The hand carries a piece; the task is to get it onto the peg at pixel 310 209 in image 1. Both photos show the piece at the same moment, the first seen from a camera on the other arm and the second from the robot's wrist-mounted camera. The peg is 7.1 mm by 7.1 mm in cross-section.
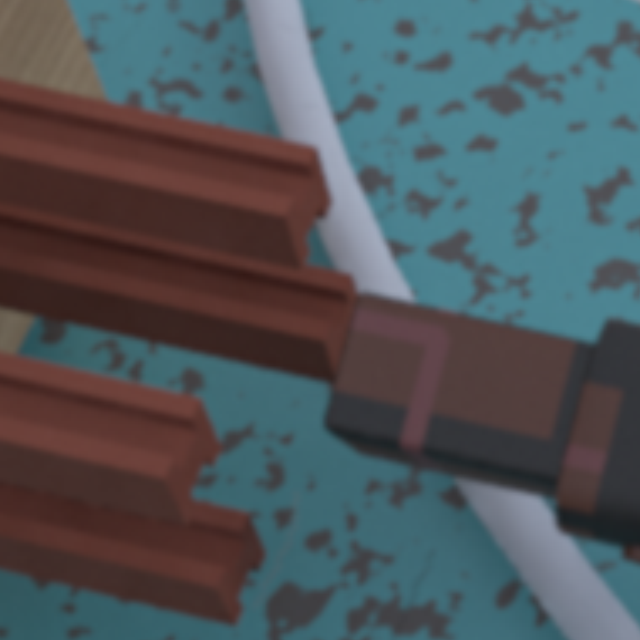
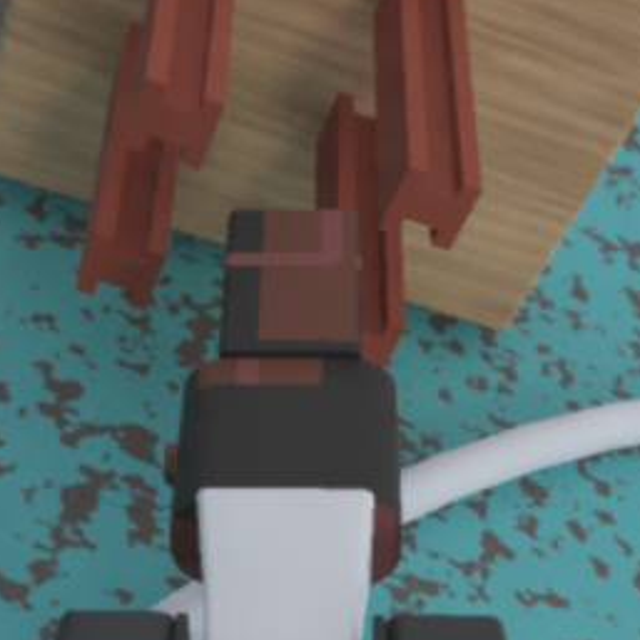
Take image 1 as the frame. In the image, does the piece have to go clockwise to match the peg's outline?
Yes.

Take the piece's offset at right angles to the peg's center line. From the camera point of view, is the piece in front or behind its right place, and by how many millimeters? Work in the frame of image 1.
In front, 2.3 mm

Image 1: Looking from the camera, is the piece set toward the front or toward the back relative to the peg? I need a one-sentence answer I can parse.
It is set toward the front.

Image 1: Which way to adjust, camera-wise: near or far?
Far.

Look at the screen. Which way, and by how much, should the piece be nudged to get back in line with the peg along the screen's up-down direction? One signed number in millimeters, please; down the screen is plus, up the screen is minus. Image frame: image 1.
-11.8 mm
